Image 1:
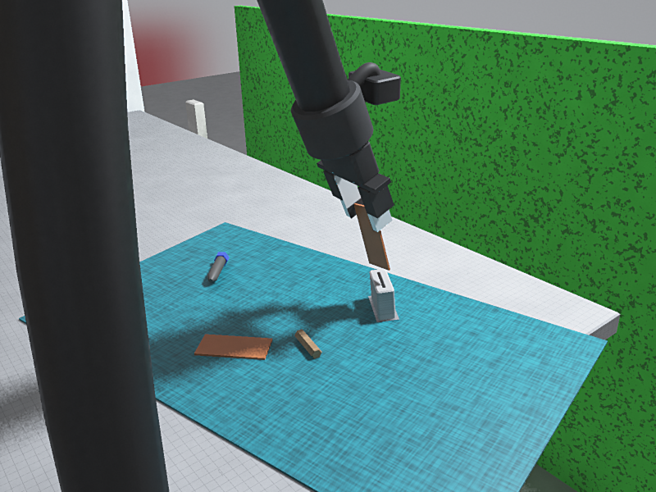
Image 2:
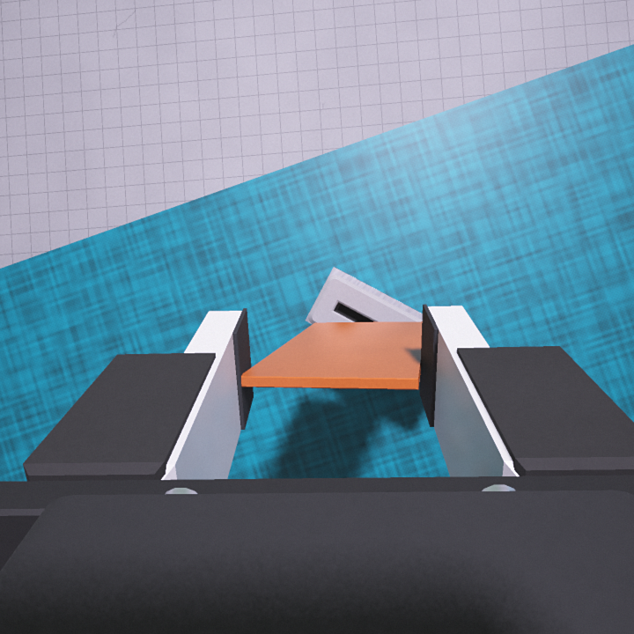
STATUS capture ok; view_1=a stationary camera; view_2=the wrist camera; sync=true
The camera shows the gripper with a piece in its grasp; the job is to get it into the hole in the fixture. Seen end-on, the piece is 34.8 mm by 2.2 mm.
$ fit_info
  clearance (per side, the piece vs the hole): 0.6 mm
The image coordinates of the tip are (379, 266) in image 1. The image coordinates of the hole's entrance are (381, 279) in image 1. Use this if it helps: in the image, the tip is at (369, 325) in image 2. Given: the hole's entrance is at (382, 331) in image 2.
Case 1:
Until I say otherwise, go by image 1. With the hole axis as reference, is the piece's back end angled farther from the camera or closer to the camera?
Farther
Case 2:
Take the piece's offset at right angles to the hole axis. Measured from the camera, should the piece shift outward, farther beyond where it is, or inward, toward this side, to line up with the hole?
Inward
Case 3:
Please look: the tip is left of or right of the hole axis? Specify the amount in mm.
1 mm left
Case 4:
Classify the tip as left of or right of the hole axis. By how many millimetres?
1 mm left
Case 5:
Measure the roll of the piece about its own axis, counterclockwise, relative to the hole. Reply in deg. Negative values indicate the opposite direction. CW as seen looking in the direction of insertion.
29.4
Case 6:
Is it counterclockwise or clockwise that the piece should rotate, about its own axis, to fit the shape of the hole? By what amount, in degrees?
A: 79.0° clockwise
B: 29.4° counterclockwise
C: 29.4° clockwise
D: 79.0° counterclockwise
C
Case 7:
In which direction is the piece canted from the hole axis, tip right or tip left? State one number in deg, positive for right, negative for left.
9.1
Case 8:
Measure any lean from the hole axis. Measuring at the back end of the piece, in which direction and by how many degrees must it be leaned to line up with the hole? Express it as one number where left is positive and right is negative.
-9.1°
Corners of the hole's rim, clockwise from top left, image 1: (376, 272), (379, 271), (385, 287), (382, 287)
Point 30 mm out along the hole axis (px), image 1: (379, 255)
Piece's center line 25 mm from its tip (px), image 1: (374, 246)
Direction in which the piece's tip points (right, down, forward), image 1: [0.25, 0.88, 0.39]
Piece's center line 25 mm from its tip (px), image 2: (358, 339)
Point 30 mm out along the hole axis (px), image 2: (385, 337)
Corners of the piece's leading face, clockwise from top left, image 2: (315, 322), (425, 321), (425, 328), (315, 329)
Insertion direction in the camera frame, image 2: [0.10, -0.03, 0.99]
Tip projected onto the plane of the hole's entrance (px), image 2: (369, 323)
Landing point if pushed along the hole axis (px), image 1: (380, 277)
